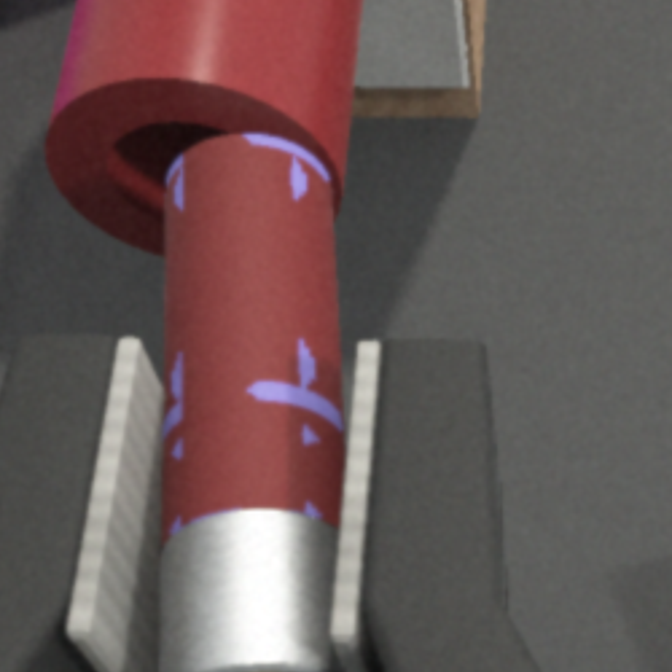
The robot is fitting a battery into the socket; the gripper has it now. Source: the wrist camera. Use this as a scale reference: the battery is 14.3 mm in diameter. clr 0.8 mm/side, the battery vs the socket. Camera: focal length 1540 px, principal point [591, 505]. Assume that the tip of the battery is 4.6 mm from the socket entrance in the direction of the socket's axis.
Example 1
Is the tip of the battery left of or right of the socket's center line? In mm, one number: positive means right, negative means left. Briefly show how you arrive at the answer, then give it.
Tip at [249, 188], socket at [195, 179]
Gap along the axis ≈ 4.6 mm
Pushed straight in, it lands at [255, 148]
Its miss has a component of 54.2 px right
Scale that way ≈ 11.37 px/mm
Offset = 54.2 / 11.37 = 4.8 mm
Answer: 4.8

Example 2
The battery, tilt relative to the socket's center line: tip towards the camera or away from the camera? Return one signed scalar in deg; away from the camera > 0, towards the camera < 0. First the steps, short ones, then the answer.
If it were straight, the battery would be seen about 52° from end-on
It's seen about 47° from end-on
Its tail end leans 52 - 47 = 5° towards the camera, so its tip points away from the camera
Answer: 5

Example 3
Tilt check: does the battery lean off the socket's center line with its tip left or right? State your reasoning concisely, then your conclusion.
Tip at [249, 188]
30 mm back along its center line: [255, 475]
If it were straight, that would be at [206, 487]
The difference has a component of 45.8 px right
At about 12.98 px/mm, that's 45.8 / 12.98 = 3.5 mm
Its tail end leans asin(3.5 / 30) = 7° that way, so its tip points left
Answer: left

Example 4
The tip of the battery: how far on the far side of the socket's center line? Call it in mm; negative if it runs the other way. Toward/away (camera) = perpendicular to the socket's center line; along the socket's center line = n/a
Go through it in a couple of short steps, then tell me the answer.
Tip at [249, 188], socket at [195, 179]
Gap along the axis ≈ 4.6 mm
Pushed straight in, it lands at [255, 148]
Its miss has a component of 42.6 px towards the camera
Scale that way ≈ 6.94 px/mm
Offset = 42.6 / 6.94 = 6.1 mm
Answer: -6.1
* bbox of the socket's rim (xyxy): [107, 121, 282, 232]
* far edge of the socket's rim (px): [189, 230]
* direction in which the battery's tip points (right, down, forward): [-0.13, -0.85, 0.50]
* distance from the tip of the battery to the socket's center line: 7.8 mm
